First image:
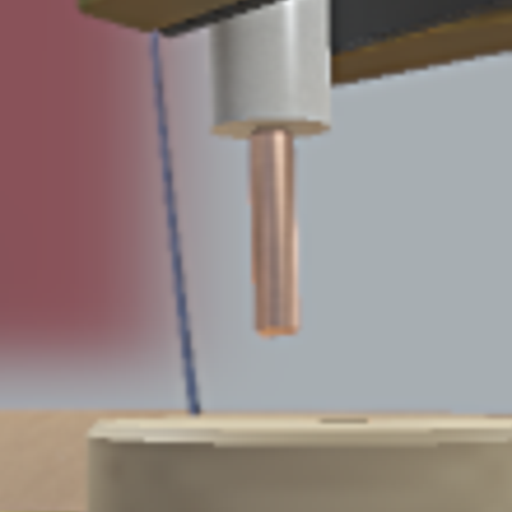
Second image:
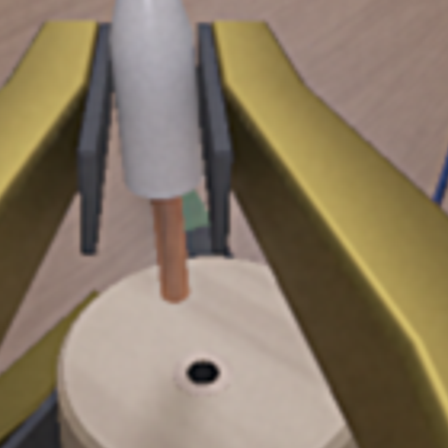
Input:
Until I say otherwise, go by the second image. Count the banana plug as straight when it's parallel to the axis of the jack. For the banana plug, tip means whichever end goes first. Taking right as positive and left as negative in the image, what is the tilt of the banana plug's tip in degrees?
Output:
3°

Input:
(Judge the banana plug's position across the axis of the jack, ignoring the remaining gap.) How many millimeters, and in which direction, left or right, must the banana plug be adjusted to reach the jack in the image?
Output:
3.2 mm, right

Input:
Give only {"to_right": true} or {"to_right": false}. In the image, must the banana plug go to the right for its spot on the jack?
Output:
{"to_right": true}

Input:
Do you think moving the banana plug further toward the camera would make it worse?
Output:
No
